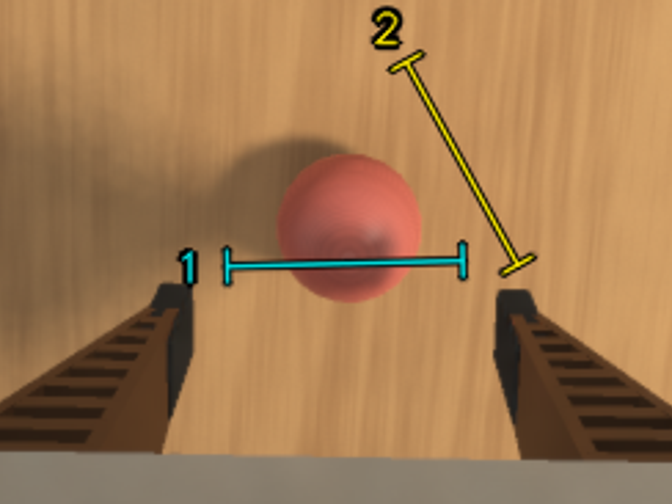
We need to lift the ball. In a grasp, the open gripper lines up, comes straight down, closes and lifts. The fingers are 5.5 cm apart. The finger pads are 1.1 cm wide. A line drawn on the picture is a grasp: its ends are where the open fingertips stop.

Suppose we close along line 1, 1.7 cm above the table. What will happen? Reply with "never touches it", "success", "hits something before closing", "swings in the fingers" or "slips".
success
